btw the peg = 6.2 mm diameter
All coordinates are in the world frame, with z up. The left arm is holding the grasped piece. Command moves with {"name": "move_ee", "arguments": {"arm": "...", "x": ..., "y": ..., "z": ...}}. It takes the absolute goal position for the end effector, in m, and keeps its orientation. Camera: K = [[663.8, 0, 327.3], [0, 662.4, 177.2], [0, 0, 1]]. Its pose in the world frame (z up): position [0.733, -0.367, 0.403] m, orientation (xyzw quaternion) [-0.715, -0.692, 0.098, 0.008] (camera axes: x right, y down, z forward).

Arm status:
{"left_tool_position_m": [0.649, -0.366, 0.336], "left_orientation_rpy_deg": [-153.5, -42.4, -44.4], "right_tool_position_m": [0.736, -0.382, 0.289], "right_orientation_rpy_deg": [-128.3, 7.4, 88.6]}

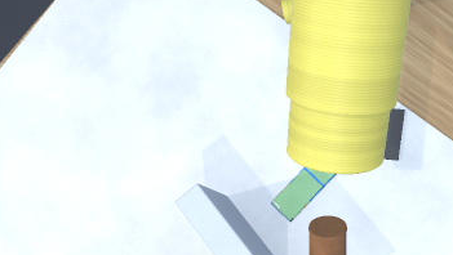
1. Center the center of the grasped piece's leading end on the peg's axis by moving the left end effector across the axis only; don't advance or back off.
{"name": "move_ee", "arguments": {"arm": "left", "x": 0.651, "y": -0.367, "z": 0.338}}
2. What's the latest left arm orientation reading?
[-153.5, -42.4, -44.4]
